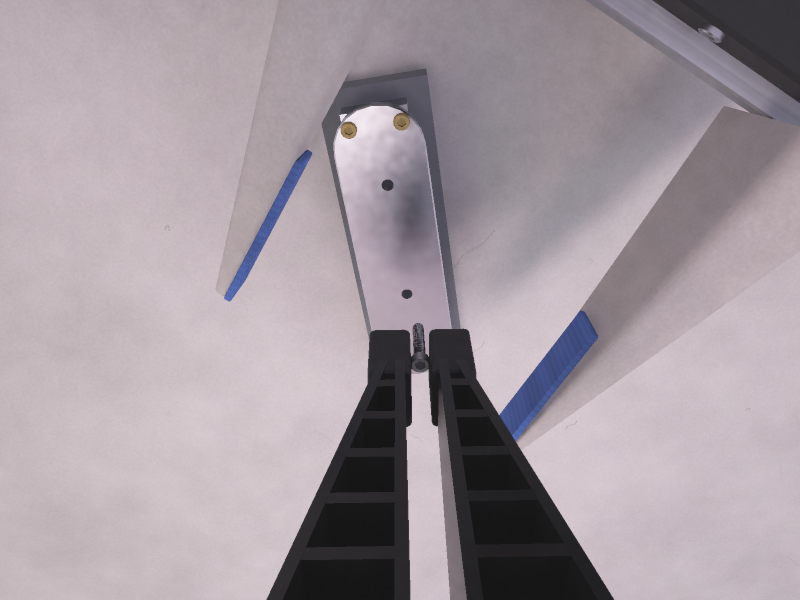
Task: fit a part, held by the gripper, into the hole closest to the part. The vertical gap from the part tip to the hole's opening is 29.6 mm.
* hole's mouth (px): (406, 294)
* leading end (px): (418, 327)
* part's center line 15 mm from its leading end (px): (420, 361)
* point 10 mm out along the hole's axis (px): (407, 311)
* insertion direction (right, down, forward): [-0.01, -0.51, 0.86]
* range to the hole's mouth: 19.9 cm
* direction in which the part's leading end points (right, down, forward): [-0.01, -0.51, 0.86]
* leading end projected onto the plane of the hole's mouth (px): (415, 272)
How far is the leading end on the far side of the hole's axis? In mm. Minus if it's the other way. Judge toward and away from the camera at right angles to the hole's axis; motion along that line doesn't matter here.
-7.2
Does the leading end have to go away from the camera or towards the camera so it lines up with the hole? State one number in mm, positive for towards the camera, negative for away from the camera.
-7.2
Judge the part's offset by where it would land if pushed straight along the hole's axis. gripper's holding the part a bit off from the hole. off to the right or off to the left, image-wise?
to the right
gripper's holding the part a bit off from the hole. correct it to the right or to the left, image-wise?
to the left
